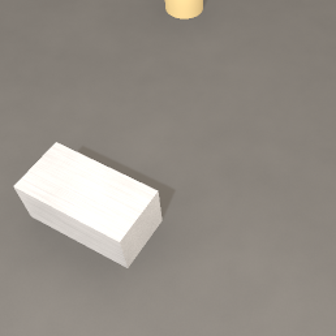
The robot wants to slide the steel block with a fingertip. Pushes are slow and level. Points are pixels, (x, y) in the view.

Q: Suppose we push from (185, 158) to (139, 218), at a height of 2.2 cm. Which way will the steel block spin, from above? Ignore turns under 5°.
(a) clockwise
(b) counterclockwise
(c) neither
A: a
